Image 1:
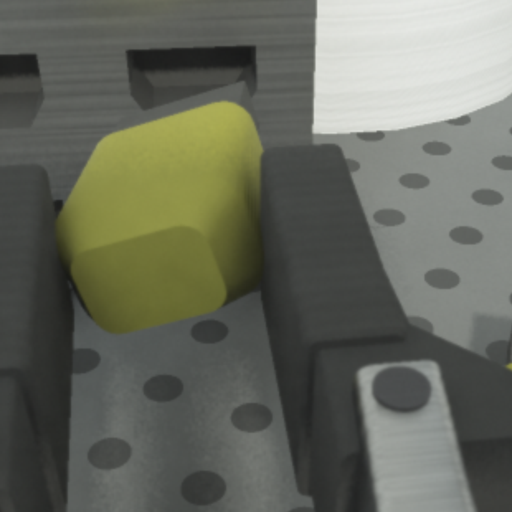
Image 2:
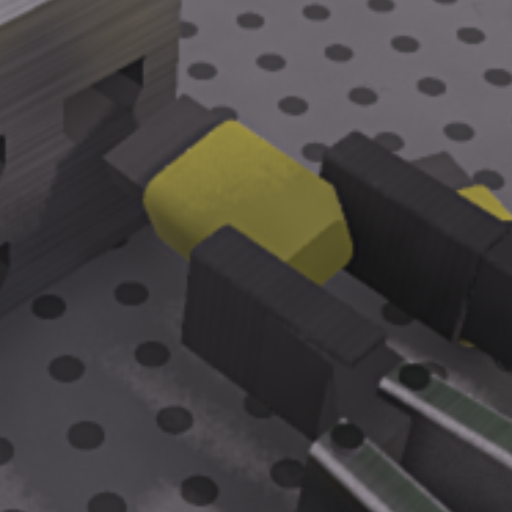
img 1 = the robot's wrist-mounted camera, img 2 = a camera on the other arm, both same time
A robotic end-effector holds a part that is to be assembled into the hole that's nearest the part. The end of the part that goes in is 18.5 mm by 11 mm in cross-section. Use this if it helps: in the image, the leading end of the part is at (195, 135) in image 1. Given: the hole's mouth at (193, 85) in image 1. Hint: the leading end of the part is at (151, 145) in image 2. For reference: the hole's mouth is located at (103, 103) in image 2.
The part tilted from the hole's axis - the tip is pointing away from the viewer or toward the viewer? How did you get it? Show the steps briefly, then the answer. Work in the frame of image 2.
If it were straight, the part would be seen about 57° from end-on
It's seen about 48° from end-on
Its back end leans 57 - 48 = 9° toward the viewer, so its tip points away from the viewer
=> away

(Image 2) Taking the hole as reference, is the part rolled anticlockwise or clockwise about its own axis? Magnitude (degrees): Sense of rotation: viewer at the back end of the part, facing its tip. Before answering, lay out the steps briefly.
Across its tip, its midline runs from (110, 178) to (191, 114)
Matched to the hole, that would run from (108, 166) to (193, 126)
So it's rolled about 17° anticlockwise
=> 17 degrees anticlockwise

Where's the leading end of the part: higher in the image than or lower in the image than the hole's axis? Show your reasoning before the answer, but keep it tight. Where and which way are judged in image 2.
Tip at (151, 145), hole at (103, 103)
Gap along the axis ≈ 12.2 mm
Pushed straight in, it lands at (103, 112)
Its miss has a component of 7.5 px toward the bottom of the picture
Scale that way ≈ 5.67 px/mm
Offset = 7.5 / 5.67 = 1.3 mm
=> lower

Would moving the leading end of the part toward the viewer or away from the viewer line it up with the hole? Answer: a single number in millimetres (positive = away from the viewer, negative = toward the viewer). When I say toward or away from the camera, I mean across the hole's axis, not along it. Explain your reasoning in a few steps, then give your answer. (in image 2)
Image 2: tip at (151, 145), hole at (103, 103)
Image 1: tip at (195, 135), hole at (193, 85)
Let g be the gap along the axis, d the offset away from image 2's camera, and s the offset downward in image 2
s ≈ 1.3 mm
In image 2 it looks 10.9 mm out along the axis: 0.82 g + 0.57 d = 10.9
In image 1 it looks 0.0 mm across the axis (right is positive): 0.67 d - 0.74 s = 0.0
Solving: g = 12.3 mm, d = 1.4 mm
=> -1.4
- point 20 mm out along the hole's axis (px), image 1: (195, 148)
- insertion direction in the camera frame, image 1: [-0.07, -0.66, 0.75]
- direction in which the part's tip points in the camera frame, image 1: [0.06, -0.57, 0.82]
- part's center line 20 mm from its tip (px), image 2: (224, 198)
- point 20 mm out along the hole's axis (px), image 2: (183, 158)
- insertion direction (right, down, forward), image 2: [-0.69, -0.50, 0.52]
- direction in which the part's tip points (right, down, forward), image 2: [-0.59, -0.47, 0.66]
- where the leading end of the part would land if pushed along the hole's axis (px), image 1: (194, 97)
